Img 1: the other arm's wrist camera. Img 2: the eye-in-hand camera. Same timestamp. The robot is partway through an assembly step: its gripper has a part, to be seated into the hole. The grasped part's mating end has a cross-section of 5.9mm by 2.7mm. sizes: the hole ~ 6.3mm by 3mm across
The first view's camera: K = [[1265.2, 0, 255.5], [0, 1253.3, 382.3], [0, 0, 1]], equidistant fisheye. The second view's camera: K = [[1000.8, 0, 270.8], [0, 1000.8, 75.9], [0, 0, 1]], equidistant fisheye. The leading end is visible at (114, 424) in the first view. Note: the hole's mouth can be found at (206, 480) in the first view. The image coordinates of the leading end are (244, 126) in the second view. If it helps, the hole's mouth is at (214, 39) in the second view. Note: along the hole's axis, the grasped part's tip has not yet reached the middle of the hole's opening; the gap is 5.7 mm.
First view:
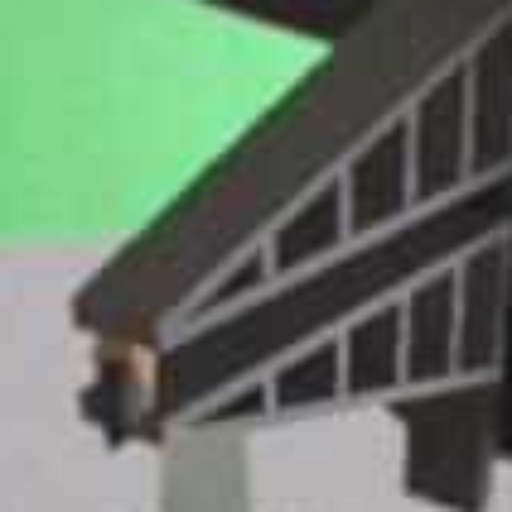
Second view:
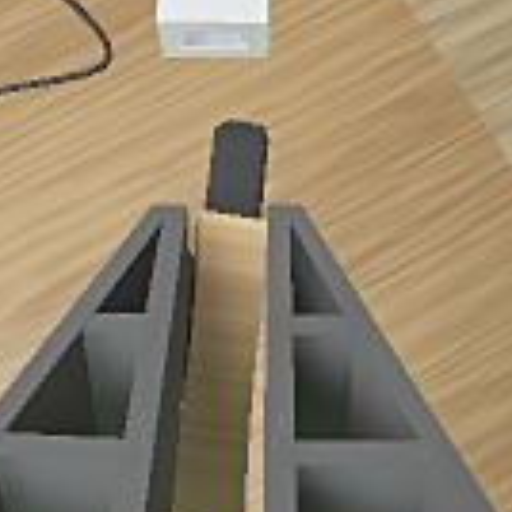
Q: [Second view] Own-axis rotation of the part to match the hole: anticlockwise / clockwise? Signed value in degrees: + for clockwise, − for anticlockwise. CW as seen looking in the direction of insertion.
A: -13

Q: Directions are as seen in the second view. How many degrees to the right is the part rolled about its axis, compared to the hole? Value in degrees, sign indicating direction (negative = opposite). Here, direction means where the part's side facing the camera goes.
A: 13
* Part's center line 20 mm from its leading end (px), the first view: (127, 349)

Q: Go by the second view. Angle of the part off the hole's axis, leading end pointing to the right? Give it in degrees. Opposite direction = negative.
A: 5

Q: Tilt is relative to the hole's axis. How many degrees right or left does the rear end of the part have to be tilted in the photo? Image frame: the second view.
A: 5° right.
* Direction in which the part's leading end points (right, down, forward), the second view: [0.09, -0.89, 0.45]

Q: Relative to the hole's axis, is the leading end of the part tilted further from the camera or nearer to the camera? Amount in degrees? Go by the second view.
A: 0°
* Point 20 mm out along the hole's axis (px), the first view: (205, 380)
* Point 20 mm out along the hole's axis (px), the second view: (207, 234)
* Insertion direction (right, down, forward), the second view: [0.00, -0.90, 0.44]
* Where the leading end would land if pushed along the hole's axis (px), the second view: (245, 77)
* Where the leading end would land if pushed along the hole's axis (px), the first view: (110, 455)
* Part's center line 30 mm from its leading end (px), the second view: (213, 416)

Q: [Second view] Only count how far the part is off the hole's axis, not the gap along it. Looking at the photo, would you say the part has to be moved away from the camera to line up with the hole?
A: No

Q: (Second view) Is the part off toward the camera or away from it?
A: away
